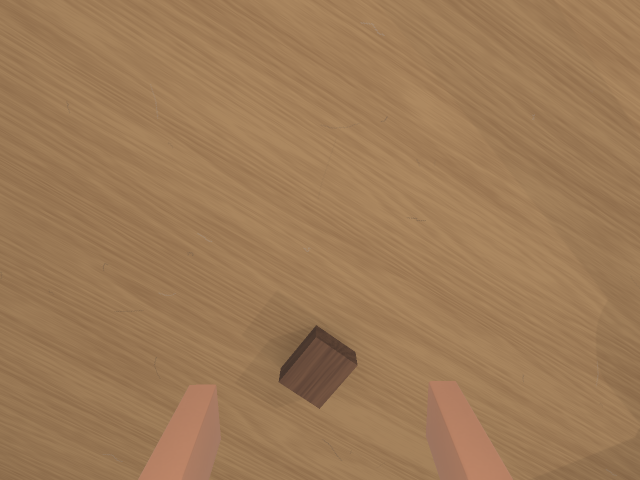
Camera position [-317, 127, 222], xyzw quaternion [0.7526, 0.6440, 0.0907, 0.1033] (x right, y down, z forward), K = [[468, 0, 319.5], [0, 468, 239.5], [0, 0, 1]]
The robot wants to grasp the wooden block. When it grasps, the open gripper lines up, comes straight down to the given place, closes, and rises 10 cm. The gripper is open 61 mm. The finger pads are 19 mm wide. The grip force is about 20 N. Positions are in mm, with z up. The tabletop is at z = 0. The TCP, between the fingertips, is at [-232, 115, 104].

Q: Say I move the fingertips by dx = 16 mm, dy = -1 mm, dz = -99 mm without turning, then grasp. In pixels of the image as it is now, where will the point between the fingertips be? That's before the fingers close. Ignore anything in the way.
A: [323, 315]

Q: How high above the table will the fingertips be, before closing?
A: 5 mm

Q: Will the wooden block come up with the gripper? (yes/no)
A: no

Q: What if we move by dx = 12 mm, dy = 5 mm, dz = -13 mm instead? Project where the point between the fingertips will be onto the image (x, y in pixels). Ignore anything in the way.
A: [341, 415]

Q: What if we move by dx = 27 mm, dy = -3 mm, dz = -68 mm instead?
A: [323, 369]

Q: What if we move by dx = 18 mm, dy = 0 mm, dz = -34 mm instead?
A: [329, 395]

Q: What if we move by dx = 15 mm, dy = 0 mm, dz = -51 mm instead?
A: [327, 364]

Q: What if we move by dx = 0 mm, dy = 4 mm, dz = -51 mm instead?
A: [332, 329]

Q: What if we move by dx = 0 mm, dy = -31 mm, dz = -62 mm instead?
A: [249, 329]

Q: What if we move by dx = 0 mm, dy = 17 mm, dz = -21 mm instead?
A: [371, 365]
